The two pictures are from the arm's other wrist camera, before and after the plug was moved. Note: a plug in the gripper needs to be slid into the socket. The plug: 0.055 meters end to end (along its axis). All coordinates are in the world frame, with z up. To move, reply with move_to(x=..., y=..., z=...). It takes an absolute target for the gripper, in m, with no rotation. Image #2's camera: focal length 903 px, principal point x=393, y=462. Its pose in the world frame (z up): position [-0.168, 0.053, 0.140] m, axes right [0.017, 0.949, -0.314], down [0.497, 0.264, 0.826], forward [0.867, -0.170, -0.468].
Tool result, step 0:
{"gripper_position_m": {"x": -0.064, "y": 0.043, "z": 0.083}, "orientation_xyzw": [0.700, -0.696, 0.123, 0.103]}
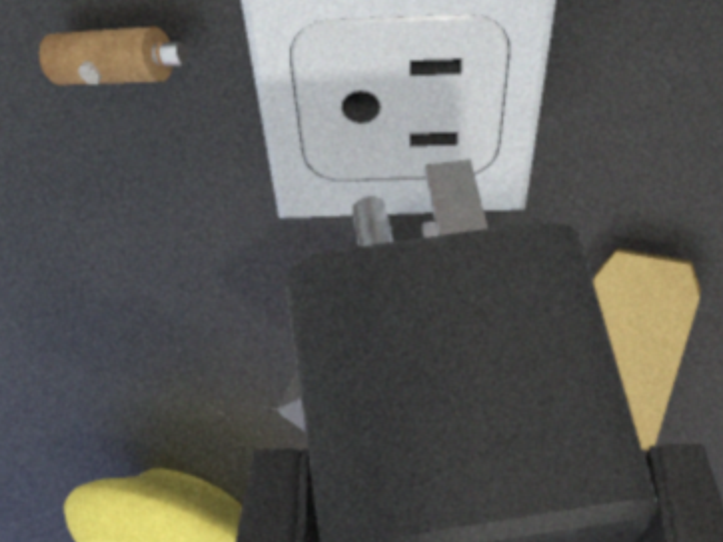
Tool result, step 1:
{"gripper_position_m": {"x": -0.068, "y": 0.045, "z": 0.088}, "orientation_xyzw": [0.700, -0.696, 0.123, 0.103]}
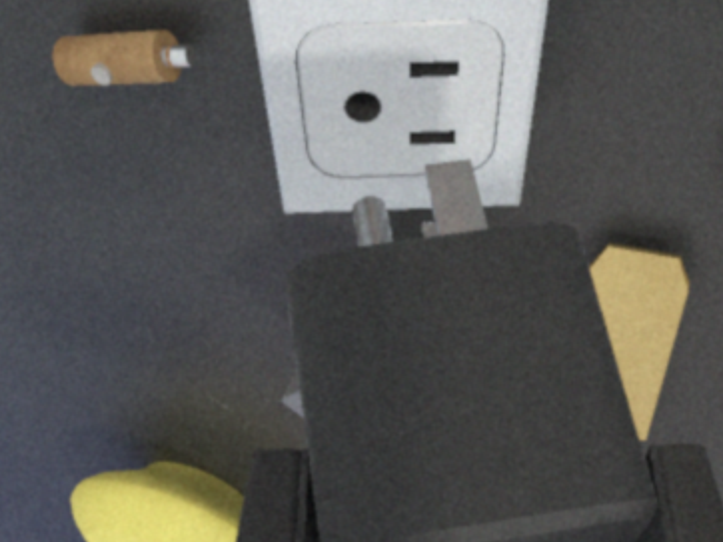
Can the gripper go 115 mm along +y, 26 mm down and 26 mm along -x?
move_to(x=-0.094, y=0.160, z=0.062)
